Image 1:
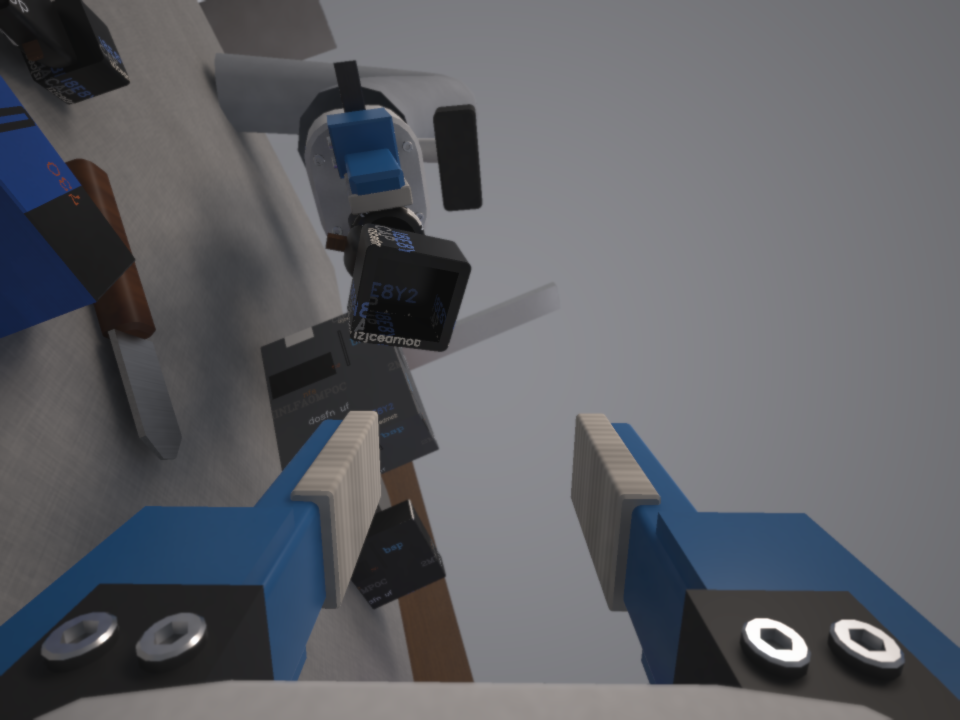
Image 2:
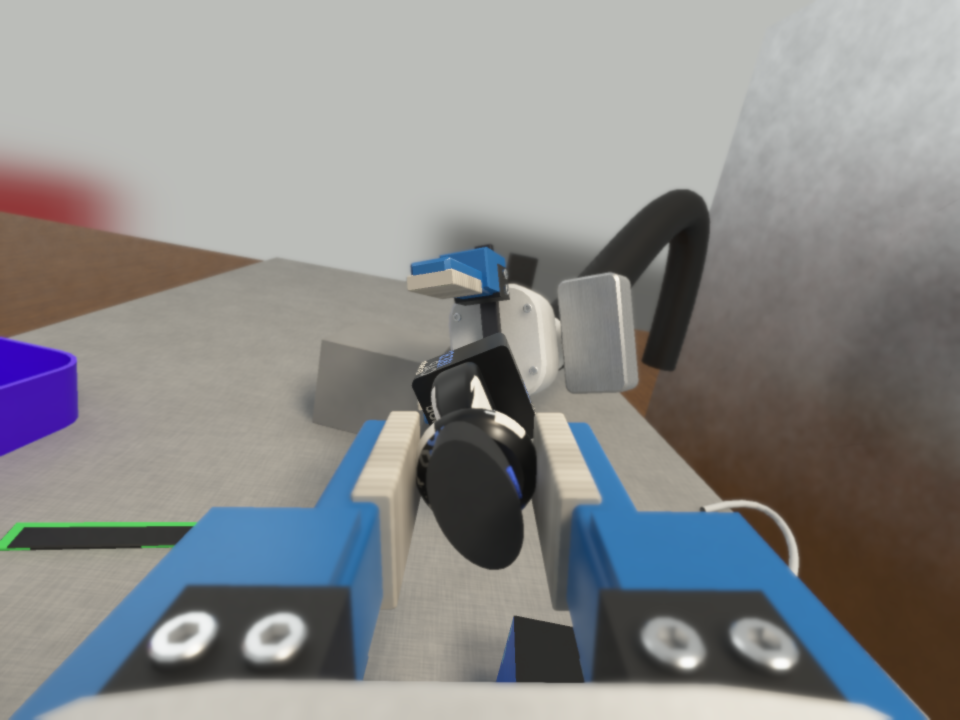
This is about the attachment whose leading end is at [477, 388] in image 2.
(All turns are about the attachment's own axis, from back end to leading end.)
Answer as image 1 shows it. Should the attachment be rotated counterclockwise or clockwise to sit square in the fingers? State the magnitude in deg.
counterclockwise, 23°

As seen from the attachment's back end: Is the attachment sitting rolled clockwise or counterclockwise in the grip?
counterclockwise
